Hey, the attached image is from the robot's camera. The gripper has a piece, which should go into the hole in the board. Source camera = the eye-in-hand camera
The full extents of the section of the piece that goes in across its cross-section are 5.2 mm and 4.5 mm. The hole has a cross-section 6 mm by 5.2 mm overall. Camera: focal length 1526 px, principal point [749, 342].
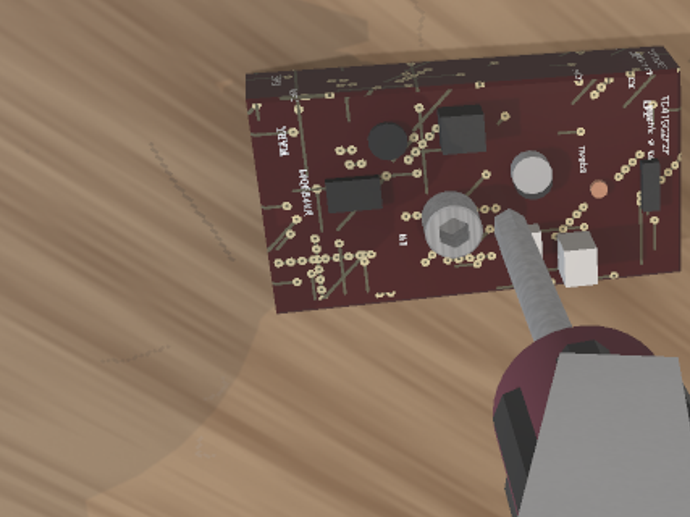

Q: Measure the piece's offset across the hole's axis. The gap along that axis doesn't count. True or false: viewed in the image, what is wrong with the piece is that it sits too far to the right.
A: True

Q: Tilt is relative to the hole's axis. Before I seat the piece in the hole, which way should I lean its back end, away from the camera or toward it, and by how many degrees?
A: Away from the camera, by 5 degrees.

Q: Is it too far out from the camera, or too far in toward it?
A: Too far in toward the camera, 15.3 mm.
